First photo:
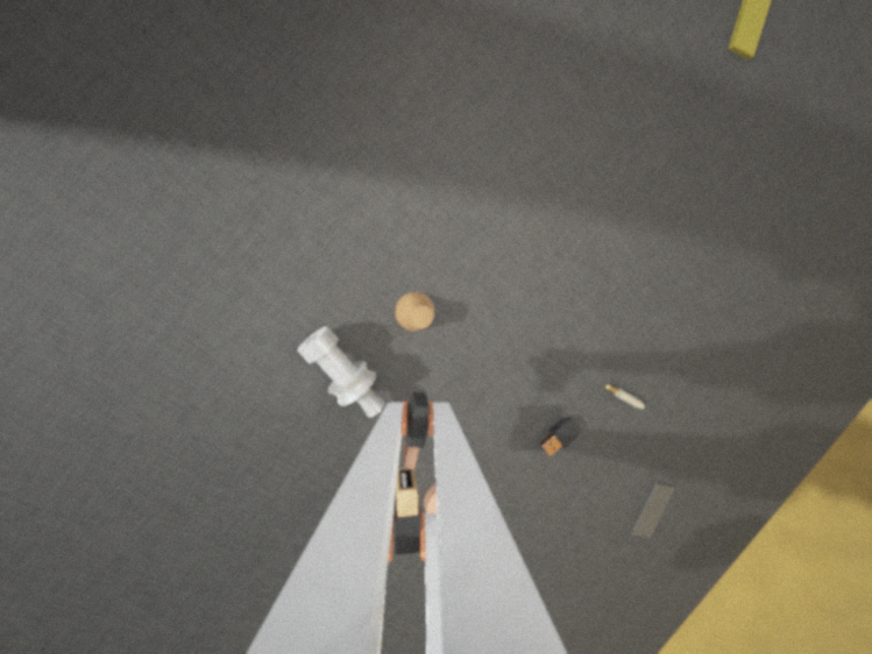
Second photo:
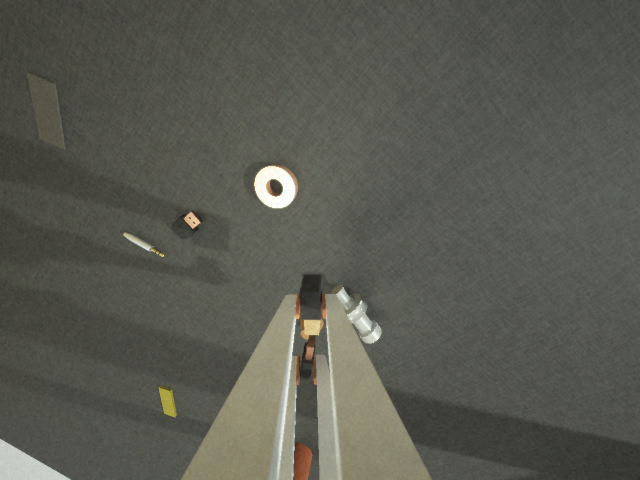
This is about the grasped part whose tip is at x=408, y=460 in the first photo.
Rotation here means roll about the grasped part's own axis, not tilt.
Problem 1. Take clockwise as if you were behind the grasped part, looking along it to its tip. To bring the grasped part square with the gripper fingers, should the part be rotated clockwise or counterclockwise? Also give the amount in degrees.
clockwise, 7 degrees

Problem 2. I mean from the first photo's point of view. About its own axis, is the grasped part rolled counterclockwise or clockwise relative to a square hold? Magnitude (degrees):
counterclockwise, 7 degrees
